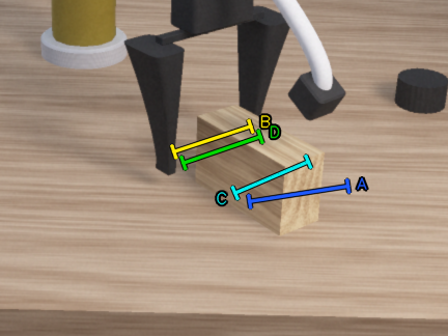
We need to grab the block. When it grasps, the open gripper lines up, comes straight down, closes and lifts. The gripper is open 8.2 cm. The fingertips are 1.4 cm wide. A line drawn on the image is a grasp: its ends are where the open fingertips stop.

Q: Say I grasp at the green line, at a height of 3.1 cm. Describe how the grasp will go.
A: It's held firmly, and lifts cleanly.
